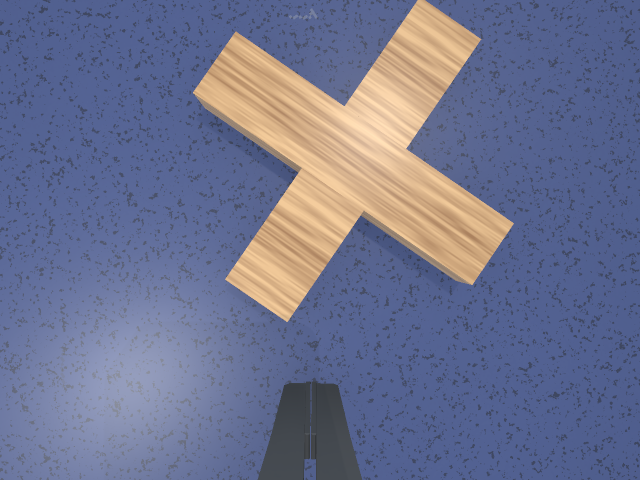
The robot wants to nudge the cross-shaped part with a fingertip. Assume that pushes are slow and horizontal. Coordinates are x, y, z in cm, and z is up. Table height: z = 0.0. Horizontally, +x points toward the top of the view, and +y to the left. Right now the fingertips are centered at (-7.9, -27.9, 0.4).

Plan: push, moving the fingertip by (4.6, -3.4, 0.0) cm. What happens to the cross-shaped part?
It slides, and turns counterclockwise by about 25° (seen from above).

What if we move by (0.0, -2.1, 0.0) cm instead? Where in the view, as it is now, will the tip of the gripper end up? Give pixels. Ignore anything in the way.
(397, 392)
